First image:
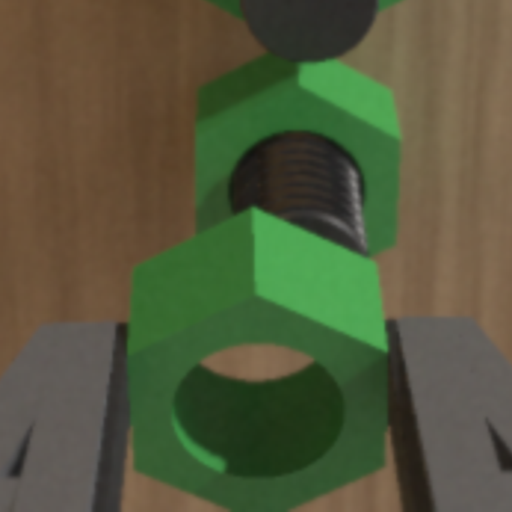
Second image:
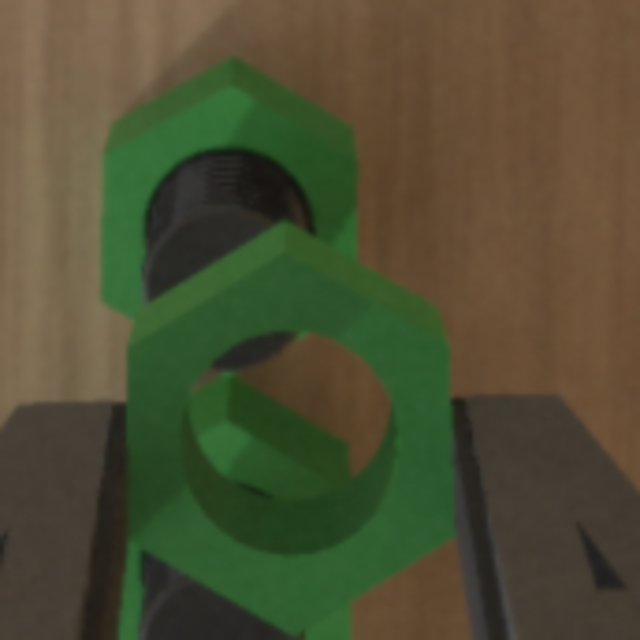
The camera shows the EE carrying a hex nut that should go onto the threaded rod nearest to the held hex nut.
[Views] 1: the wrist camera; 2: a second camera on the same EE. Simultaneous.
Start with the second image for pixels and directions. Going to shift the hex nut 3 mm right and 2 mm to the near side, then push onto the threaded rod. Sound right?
No. That move goes the wrong way. Swing the hex nut's rear end 6.7 deg to the far side, pivoting on its leading end. Shift the hex nut 3 mm left and 2 mm to the near side. Then push it straight on.
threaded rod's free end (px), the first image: (302, 272)
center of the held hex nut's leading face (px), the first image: (255, 316)
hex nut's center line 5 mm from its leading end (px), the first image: (257, 385)
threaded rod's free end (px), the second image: (225, 291)
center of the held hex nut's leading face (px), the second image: (288, 395)
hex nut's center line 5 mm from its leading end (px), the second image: (289, 429)
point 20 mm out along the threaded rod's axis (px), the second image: (213, 477)
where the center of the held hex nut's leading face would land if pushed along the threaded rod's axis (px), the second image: (287, 334)
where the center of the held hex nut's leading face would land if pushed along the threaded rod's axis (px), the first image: (253, 241)
